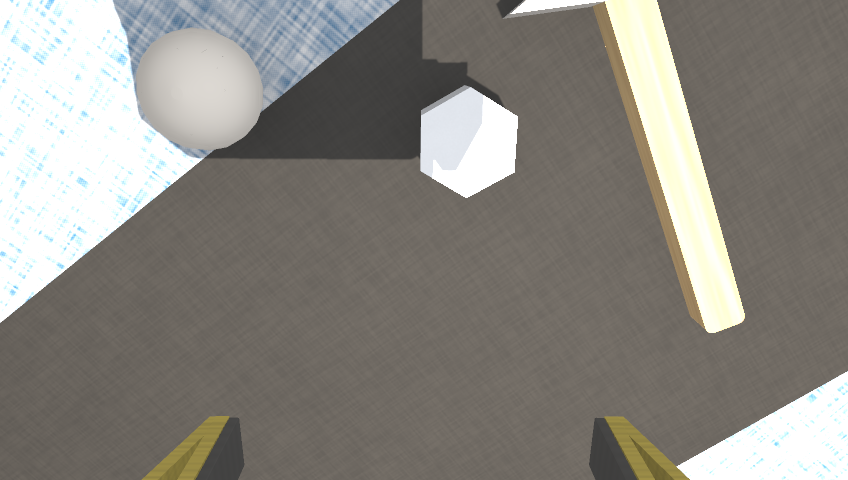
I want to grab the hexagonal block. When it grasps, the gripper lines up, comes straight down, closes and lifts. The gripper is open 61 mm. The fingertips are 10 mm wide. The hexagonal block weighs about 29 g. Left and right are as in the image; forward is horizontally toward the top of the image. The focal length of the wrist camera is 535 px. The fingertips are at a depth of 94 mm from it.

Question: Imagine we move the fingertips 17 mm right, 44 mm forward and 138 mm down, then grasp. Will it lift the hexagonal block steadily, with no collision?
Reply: Yes.

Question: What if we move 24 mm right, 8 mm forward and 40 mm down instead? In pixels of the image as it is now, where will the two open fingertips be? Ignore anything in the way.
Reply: (389, 303) and (641, 303)
